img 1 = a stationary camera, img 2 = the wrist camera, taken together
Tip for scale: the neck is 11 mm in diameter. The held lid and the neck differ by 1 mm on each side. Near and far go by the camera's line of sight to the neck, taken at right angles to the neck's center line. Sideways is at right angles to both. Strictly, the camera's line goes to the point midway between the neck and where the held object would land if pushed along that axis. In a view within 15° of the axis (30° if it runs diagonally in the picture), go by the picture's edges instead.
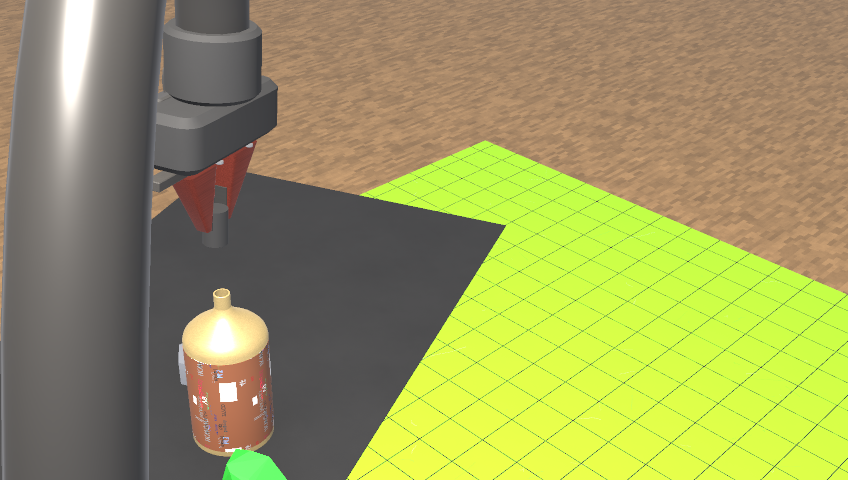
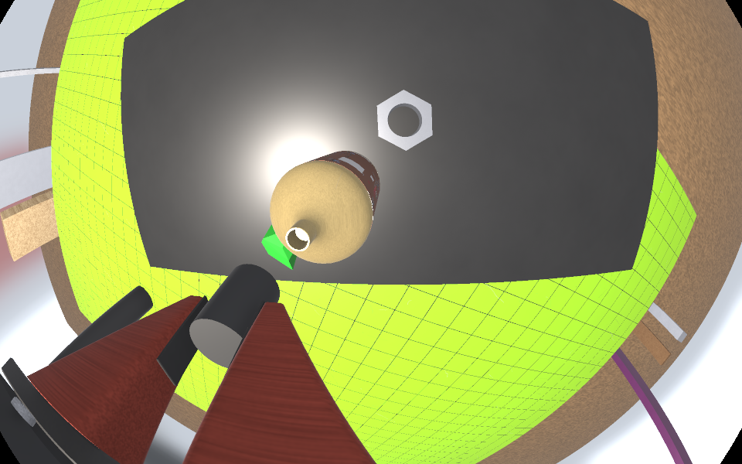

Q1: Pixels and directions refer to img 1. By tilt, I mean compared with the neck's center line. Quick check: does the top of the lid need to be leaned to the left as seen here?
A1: Yes.
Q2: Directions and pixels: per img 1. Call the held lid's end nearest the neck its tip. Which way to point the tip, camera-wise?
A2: Away from the camera.
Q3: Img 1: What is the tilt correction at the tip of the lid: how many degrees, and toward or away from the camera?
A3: 4.2° away from the camera
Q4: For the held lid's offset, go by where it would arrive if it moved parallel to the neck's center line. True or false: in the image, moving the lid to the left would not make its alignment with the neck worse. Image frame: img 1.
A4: False
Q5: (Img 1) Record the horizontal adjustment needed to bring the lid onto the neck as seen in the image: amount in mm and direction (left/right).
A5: 1 mm right
